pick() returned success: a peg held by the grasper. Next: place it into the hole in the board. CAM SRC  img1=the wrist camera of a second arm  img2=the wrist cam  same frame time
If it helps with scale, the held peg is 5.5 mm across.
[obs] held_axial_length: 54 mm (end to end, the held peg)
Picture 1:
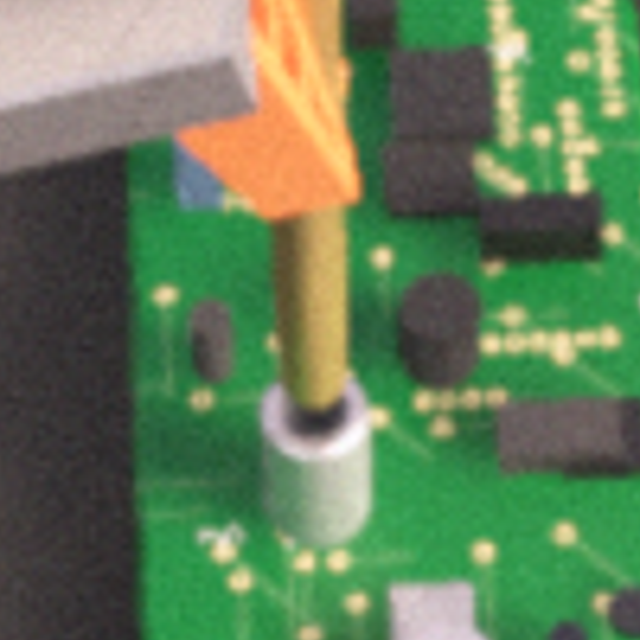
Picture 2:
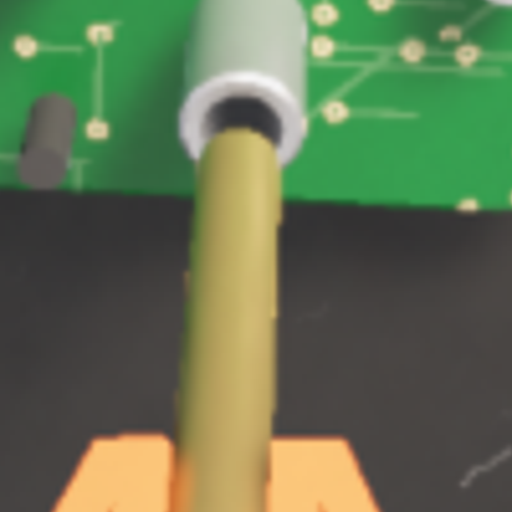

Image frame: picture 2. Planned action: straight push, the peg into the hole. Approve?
Yes. It's lined up and straight, so slide it straight in.
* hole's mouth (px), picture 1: [313, 409]
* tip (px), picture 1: [312, 377]
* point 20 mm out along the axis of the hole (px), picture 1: [308, 273]
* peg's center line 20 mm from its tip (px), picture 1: [307, 238]
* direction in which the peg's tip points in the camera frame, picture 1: [-0.03, 0.44, 0.90]
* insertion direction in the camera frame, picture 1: [-0.03, 0.44, 0.90]
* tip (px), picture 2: [238, 165]
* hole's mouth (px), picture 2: [241, 130]
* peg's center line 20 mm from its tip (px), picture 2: [228, 336]
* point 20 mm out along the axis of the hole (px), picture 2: [231, 292]
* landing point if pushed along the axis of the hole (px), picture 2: [240, 130]
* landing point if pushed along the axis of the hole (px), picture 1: [314, 408]

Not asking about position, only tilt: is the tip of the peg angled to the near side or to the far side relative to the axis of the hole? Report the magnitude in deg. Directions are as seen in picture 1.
0°
